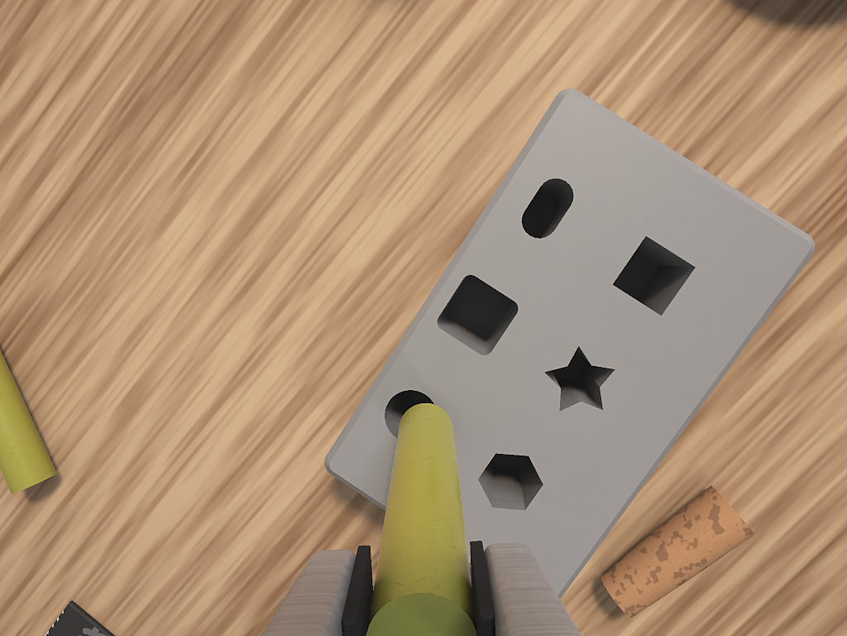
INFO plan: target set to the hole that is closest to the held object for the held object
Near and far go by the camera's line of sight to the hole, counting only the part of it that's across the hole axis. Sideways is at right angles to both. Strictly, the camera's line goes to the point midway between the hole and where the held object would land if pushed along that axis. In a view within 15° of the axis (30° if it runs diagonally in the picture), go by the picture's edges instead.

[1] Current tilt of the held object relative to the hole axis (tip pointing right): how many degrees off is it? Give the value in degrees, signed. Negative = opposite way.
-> -6
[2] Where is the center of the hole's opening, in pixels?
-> [411, 416]
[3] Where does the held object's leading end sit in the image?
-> [425, 429]
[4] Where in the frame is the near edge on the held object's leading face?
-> [436, 405]
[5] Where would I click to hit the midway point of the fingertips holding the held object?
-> [422, 588]
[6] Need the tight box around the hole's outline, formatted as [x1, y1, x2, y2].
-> [384, 390, 437, 442]
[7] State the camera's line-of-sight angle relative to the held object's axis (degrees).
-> 18°
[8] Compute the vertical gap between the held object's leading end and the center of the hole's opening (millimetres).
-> 4.5 mm
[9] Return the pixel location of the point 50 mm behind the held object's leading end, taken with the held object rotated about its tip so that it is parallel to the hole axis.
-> [396, 511]
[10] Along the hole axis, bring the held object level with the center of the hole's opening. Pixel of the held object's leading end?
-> [427, 424]
